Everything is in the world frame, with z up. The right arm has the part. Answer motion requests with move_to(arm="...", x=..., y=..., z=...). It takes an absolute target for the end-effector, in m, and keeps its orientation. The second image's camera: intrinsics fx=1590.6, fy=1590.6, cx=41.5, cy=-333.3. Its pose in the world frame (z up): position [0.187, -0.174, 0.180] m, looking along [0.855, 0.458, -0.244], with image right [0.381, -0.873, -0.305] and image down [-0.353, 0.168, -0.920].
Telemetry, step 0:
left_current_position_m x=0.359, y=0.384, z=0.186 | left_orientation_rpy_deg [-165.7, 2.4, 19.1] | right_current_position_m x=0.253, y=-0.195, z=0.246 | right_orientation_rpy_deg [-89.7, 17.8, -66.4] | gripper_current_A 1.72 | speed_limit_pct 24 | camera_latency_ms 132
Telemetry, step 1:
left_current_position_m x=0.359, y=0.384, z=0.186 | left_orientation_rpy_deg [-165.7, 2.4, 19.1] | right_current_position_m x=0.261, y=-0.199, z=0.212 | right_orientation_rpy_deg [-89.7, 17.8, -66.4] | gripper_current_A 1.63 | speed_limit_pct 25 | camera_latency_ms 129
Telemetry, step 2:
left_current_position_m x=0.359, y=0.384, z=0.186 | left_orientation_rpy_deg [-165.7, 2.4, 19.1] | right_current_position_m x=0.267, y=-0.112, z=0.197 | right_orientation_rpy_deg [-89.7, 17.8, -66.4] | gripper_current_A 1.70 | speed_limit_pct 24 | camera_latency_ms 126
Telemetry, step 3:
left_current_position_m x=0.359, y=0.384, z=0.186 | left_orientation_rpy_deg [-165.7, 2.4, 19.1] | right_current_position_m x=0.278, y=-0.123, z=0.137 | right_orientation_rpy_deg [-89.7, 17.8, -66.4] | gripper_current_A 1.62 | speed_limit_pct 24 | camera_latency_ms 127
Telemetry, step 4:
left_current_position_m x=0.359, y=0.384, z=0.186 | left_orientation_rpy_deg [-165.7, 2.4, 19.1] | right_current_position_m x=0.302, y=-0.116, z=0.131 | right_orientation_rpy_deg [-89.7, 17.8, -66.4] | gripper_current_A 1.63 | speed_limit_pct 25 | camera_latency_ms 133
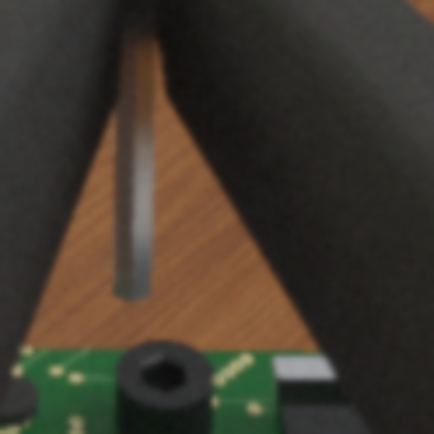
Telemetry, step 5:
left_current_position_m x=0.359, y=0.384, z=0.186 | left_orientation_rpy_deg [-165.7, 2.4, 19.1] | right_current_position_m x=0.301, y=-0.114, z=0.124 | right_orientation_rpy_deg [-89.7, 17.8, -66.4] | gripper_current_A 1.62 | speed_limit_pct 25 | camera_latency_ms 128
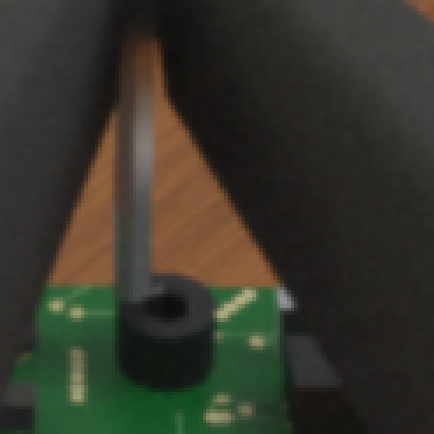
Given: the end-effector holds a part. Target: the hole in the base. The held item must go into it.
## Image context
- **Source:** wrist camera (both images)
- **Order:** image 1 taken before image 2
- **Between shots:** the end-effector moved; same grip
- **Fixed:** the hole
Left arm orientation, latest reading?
[-165.7, 2.4, 19.1]

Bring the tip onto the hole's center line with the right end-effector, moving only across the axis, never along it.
move_to(arm="right", x=0.302, y=-0.117, z=0.123)

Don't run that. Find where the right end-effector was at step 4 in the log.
x=0.302, y=-0.116, z=0.131
